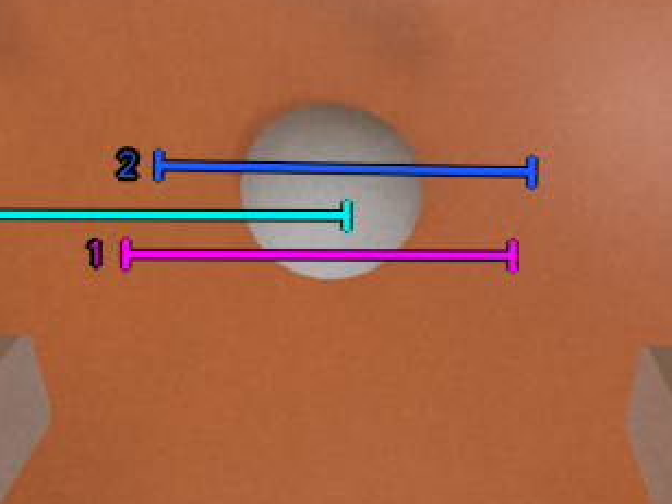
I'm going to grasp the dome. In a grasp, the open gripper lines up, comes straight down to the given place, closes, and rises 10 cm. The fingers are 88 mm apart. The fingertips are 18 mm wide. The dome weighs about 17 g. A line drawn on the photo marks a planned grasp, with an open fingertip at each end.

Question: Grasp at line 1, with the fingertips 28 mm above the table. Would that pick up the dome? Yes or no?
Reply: No
